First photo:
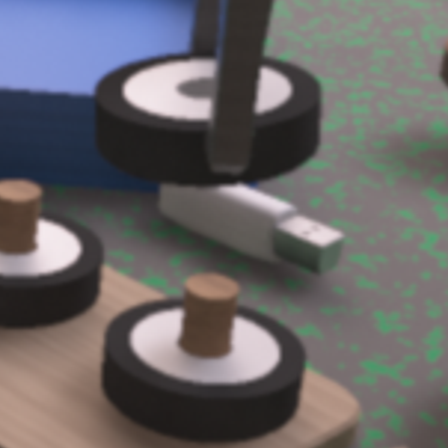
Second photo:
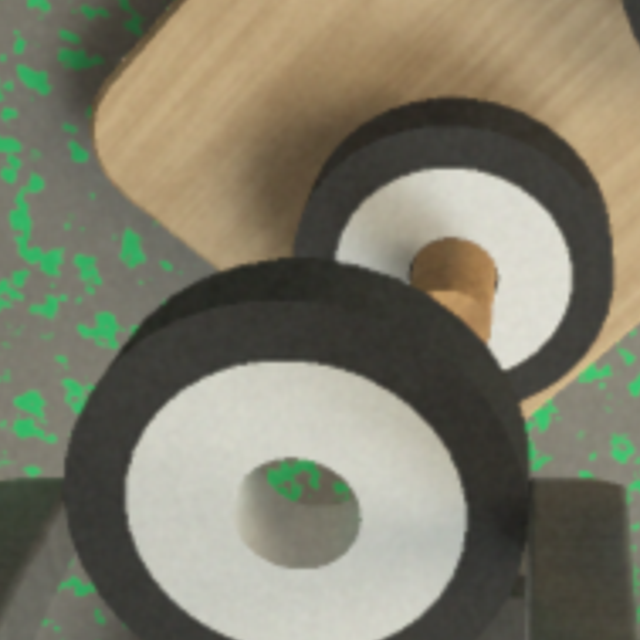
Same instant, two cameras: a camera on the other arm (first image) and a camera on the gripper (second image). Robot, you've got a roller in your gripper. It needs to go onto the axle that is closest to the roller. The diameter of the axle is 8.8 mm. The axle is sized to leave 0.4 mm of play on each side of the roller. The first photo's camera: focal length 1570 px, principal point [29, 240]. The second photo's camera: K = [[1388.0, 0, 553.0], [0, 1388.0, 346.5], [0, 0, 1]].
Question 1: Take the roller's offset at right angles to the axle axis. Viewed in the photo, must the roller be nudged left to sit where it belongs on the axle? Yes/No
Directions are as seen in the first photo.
No
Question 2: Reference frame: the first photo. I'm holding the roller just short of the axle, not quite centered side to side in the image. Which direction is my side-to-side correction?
Rightward.
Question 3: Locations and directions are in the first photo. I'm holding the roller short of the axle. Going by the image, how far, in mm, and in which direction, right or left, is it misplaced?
3.6 mm, left
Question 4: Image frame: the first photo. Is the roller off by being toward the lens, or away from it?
Toward the lens, 8.8 mm.
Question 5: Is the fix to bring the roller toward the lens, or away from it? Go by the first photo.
Away from the lens, 8.8 mm.
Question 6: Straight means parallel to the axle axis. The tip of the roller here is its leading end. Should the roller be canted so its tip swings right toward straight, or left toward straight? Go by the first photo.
Left
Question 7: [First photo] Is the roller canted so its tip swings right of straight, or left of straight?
Right
